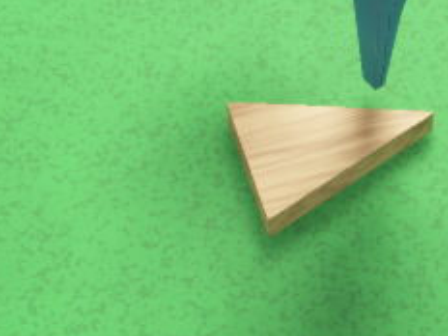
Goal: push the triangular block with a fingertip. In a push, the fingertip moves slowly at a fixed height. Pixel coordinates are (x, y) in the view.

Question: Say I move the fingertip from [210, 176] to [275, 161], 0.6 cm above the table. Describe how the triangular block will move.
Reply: It slides along with almost no turn.
